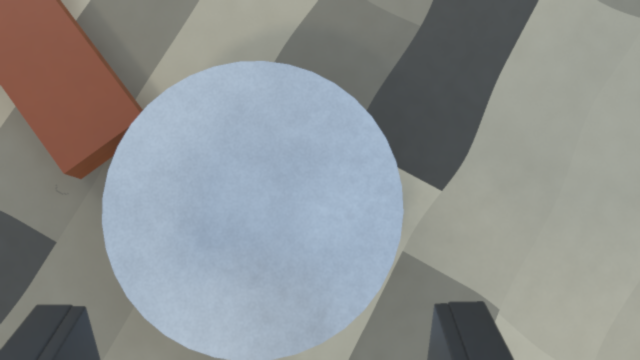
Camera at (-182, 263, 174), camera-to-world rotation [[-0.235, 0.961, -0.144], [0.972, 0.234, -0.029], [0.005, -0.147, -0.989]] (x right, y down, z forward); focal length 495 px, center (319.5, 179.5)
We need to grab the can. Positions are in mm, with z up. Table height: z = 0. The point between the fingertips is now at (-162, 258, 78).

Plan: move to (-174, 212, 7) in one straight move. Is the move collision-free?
No

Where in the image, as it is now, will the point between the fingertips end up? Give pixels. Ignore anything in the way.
(163, 237)

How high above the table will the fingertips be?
7 mm

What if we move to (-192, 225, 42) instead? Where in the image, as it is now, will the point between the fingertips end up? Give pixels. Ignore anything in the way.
(188, 183)

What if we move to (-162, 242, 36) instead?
(224, 306)
